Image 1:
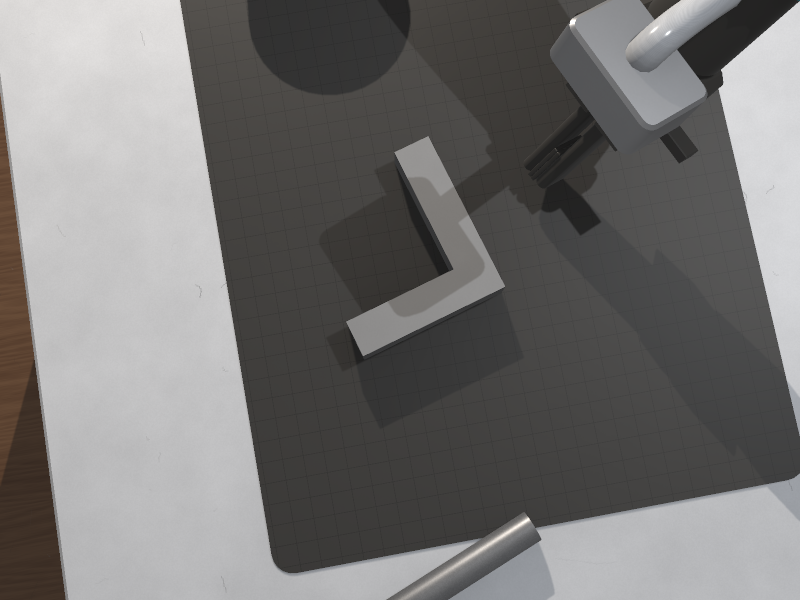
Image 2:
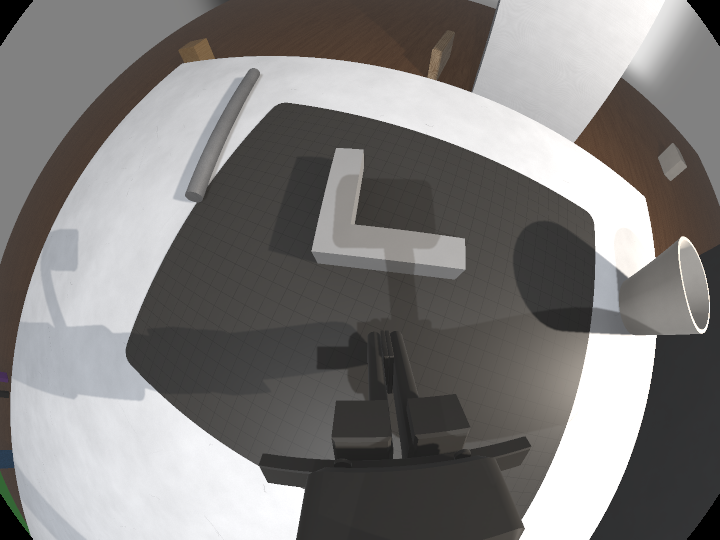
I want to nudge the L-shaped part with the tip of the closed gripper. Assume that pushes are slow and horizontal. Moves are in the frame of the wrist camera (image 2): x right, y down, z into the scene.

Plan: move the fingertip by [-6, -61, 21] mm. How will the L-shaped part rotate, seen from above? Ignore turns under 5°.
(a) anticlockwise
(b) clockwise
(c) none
c

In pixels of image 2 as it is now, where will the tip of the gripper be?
[371, 239]

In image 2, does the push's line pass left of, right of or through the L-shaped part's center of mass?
Through it
